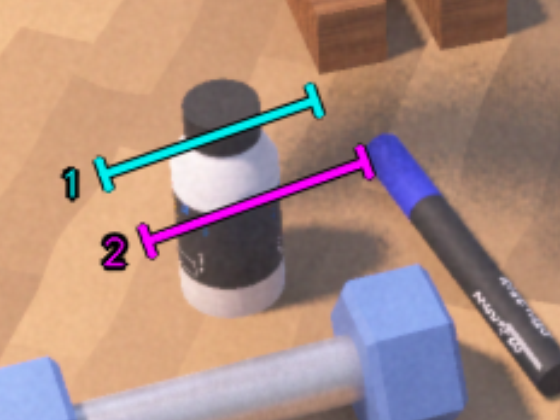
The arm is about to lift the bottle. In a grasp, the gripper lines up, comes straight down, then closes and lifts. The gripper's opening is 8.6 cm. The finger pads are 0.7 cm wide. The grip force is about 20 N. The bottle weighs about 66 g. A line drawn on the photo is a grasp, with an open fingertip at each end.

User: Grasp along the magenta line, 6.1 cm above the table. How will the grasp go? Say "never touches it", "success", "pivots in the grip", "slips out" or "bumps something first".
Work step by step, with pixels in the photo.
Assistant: Open fingertips: (147, 241) and (364, 162)
Way in: clear.
Between the pads: nothing. They close 0.2 cm to the side of it.
Answer: never touches it
